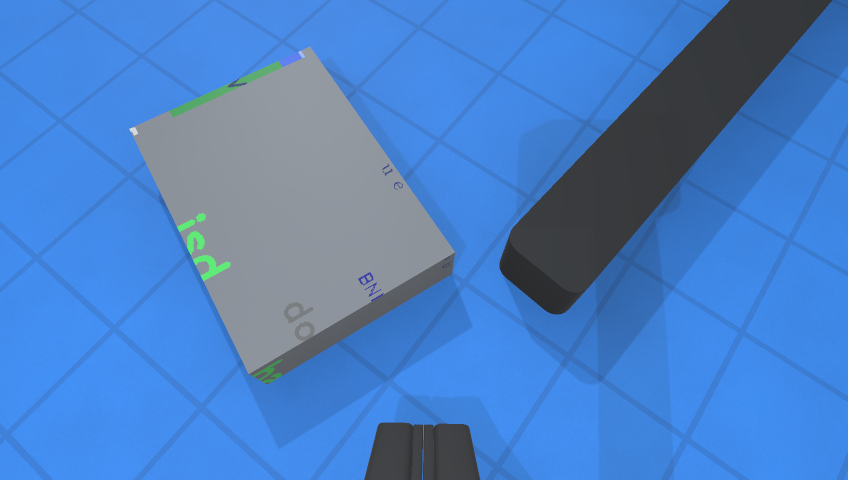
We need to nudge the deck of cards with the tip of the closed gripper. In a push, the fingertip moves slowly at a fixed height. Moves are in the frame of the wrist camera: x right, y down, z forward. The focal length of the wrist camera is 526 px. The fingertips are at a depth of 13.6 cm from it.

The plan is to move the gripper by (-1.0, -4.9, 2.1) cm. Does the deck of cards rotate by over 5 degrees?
Yes
